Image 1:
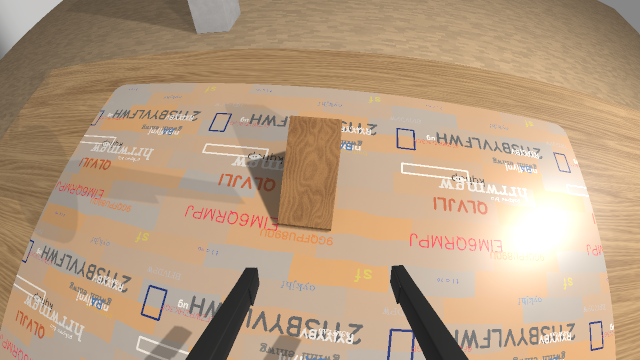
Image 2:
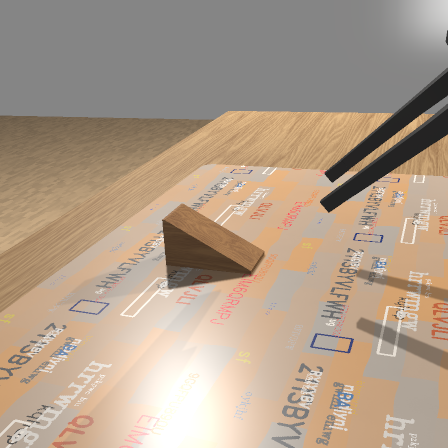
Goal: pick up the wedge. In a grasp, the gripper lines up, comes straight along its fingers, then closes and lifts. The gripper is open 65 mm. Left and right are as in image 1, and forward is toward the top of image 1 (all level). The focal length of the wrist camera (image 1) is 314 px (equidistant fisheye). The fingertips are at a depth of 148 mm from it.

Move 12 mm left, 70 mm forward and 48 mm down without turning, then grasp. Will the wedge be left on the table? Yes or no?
No

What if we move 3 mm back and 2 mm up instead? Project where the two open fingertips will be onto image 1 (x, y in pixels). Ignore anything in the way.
(257, 280) and (391, 278)

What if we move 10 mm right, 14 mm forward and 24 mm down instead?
(285, 265) and (397, 262)
